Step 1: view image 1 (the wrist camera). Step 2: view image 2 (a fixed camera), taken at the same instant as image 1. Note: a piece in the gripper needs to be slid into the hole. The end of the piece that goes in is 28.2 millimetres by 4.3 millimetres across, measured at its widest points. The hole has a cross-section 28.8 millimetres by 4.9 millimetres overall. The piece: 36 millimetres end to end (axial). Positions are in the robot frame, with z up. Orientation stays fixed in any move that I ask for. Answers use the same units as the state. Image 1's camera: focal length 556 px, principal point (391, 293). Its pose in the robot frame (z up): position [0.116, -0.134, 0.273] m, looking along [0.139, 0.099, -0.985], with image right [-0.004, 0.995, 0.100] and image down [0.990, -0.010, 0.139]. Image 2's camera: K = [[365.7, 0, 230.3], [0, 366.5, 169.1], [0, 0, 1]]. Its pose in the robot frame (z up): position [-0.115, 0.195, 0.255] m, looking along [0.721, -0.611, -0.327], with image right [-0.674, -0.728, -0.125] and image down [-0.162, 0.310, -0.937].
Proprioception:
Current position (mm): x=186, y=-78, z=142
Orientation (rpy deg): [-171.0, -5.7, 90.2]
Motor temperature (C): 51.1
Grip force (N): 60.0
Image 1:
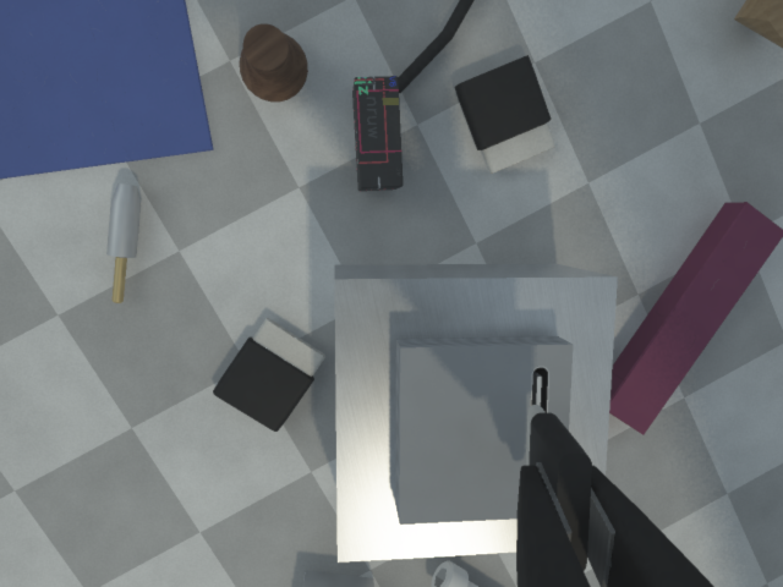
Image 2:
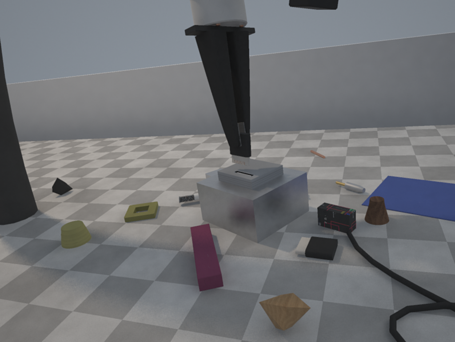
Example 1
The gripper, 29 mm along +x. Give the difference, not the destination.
x=29, y=0, z=0
